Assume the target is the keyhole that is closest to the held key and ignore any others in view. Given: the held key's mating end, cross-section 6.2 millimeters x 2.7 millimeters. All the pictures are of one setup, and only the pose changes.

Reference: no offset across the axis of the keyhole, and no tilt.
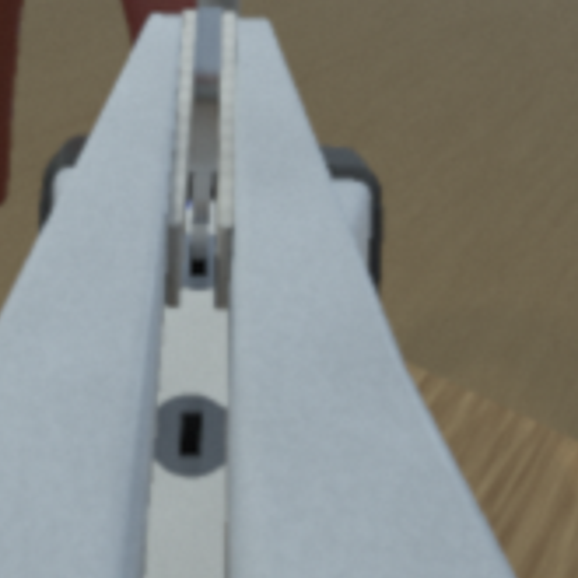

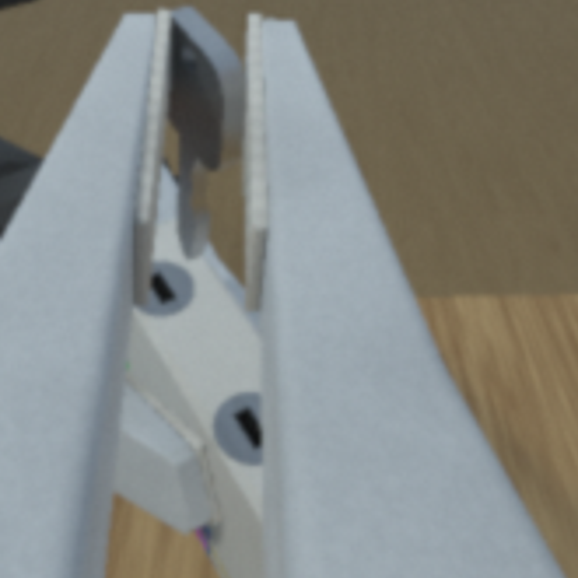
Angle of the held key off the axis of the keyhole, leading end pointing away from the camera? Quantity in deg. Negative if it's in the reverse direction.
-1.2

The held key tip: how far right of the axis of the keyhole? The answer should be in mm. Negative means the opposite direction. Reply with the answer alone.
+5.2

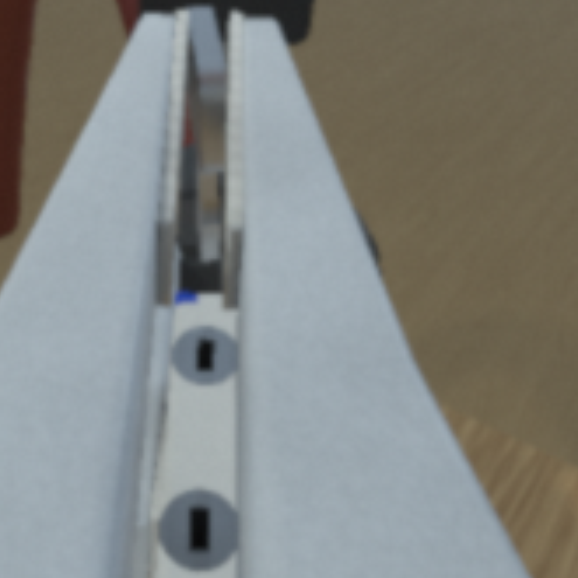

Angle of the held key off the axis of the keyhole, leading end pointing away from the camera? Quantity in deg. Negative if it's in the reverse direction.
-0.2

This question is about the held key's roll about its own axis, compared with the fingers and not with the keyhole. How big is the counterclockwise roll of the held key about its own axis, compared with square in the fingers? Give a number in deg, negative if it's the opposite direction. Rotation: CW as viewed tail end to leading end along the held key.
+9.5

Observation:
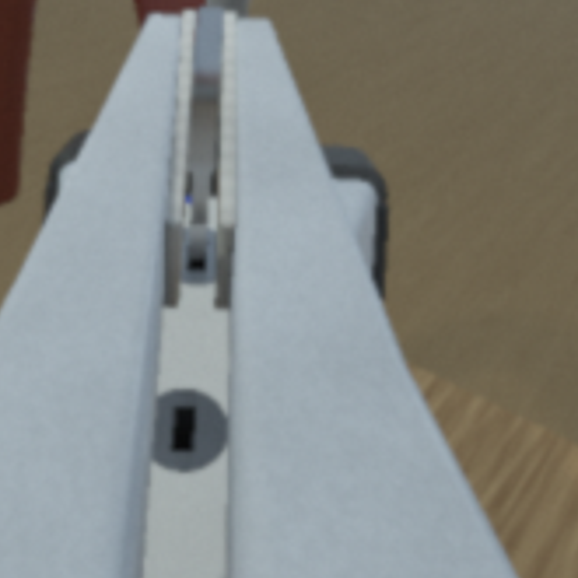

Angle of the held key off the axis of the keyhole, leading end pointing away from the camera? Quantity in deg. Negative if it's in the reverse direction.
0.0

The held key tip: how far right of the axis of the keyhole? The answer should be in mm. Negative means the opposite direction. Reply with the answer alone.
0.0

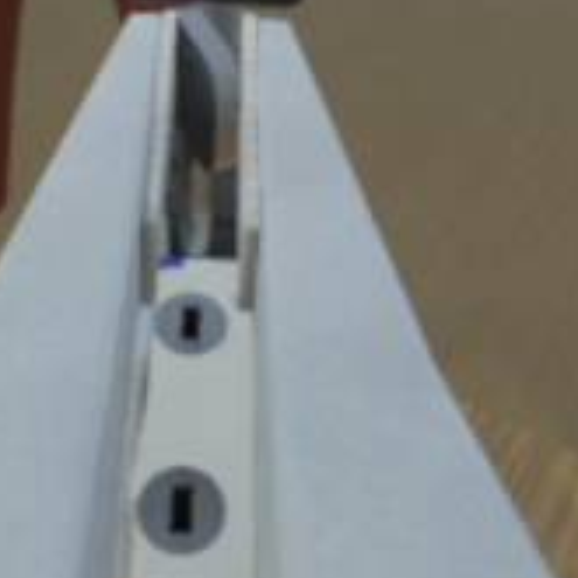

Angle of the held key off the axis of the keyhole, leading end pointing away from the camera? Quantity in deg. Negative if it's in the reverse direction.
0.0

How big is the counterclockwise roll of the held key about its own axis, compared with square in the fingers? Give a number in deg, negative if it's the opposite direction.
+24.6

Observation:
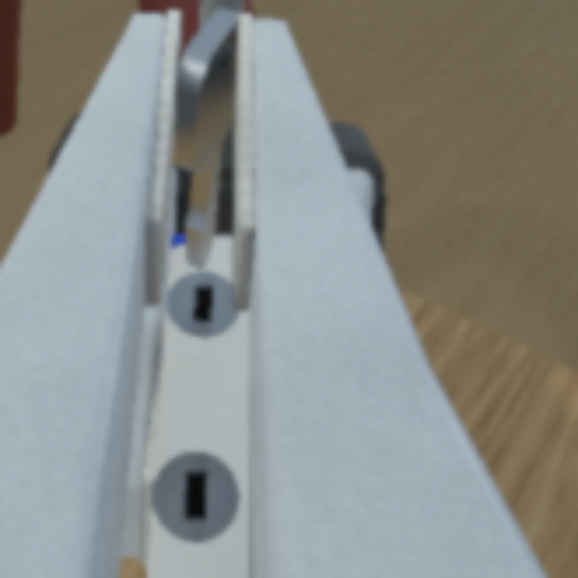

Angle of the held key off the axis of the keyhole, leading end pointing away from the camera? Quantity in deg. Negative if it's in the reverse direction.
-9.4

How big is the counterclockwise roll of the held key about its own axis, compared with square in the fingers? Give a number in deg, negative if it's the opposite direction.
-20.5

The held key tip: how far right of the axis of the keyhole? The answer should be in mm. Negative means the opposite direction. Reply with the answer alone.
-1.3
